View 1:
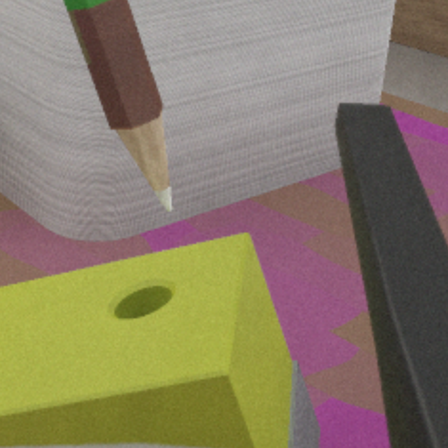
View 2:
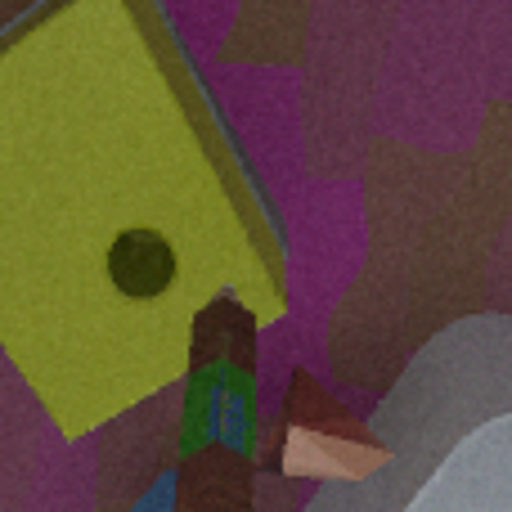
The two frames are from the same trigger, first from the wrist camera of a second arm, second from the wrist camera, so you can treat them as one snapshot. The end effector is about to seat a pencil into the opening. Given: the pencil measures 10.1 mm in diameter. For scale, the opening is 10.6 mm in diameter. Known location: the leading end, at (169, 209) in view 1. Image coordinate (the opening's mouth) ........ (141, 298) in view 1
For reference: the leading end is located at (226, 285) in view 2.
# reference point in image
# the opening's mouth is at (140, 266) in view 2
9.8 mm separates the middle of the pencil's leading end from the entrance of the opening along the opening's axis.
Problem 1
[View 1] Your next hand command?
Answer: Shift the pencil 10.1 mm left and 9.1 mm toward the camera. Then guide it straight in.
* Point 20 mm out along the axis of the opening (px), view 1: (102, 198)
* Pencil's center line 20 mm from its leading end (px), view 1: (134, 109)
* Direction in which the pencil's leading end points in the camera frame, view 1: [0.31, 0.86, 0.40]
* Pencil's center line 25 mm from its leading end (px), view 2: (223, 351)
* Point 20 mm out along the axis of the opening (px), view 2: (133, 310)
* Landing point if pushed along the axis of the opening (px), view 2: (227, 264)
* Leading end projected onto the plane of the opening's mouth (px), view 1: (186, 256)
